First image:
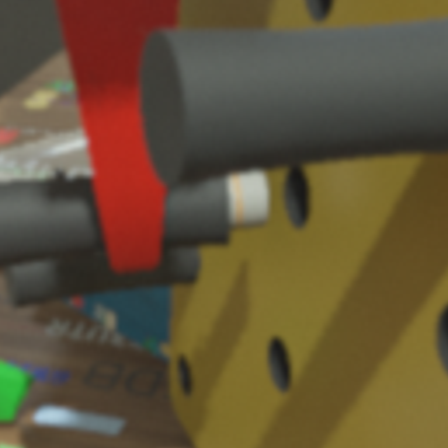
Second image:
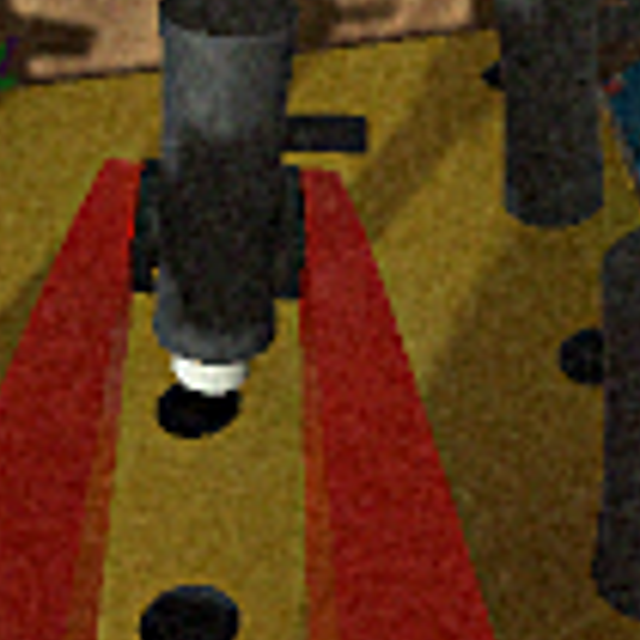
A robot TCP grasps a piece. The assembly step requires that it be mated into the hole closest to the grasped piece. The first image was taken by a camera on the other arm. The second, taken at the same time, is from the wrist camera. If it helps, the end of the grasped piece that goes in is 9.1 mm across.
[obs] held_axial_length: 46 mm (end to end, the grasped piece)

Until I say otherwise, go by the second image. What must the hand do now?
Tilt the piece's rear end 11.7° left, pivoting on its tip. Move the piece 2.7 mm left. Then guide it straight in.
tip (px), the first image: [262, 198]
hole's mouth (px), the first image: [297, 196]
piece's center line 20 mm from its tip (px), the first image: [140, 210]
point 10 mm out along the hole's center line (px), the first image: [240, 202]
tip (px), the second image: [213, 368]
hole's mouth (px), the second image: [198, 405]
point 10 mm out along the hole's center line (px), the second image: [183, 345]
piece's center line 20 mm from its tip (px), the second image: [219, 227]
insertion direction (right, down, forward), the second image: [0.13, 0.88, 0.47]
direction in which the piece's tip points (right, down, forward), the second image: [-0.06, 0.91, 0.40]
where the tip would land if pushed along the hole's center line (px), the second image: [220, 398]
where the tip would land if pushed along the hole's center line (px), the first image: [289, 195]
